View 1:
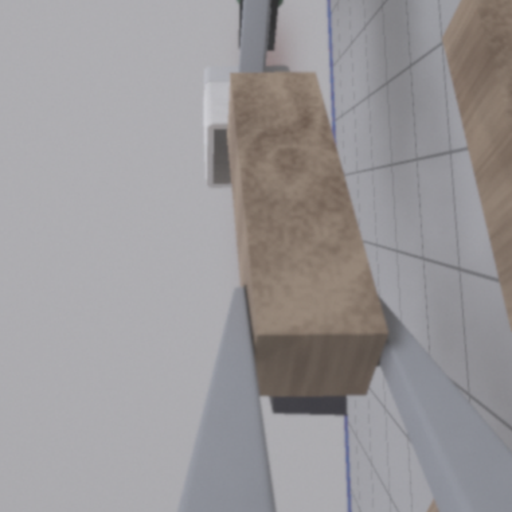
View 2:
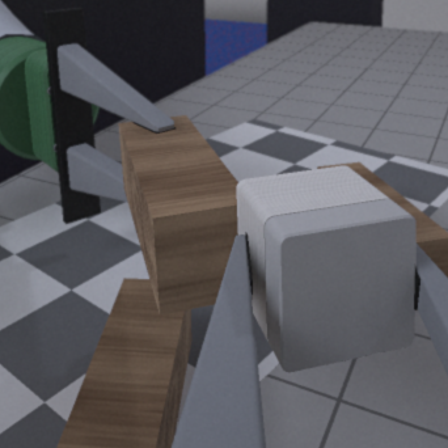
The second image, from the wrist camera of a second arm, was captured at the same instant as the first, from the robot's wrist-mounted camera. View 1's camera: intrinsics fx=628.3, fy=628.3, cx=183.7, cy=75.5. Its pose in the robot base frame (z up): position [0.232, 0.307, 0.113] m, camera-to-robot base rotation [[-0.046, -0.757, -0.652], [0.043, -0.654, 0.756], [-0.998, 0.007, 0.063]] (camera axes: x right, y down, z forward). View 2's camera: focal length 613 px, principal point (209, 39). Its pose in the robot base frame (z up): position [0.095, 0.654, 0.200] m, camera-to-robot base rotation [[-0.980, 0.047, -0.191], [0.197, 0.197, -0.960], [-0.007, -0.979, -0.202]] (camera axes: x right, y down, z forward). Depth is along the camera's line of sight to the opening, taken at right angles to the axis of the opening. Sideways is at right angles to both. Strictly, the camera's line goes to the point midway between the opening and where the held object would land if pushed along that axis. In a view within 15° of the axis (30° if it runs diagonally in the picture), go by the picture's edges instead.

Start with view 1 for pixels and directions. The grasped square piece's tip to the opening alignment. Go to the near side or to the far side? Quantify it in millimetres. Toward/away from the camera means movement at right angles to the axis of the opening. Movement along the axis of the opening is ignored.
28 mm to the far side
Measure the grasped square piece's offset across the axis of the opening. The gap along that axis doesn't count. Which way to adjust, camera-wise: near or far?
Far.
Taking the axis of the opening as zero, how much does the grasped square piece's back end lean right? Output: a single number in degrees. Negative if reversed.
0
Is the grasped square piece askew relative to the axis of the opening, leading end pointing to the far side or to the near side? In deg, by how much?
0 deg
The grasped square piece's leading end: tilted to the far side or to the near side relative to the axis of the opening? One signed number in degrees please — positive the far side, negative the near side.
0
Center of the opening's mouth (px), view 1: (252, 157)
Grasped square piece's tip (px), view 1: (269, 104)
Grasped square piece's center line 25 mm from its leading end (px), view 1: (277, 150)
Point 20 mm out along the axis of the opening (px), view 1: (256, 193)
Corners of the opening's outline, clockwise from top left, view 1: (213, 129), (294, 127), (288, 182), (212, 183)
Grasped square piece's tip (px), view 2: (207, 258)
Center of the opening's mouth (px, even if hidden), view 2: (295, 229)
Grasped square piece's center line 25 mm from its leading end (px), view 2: (190, 223)
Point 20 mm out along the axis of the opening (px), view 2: (274, 203)
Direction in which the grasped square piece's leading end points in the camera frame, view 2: [0.24, 0.14, -0.96]
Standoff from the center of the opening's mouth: 0 mm
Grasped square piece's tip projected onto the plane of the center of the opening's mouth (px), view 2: (207, 259)
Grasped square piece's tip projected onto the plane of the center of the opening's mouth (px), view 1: (269, 103)
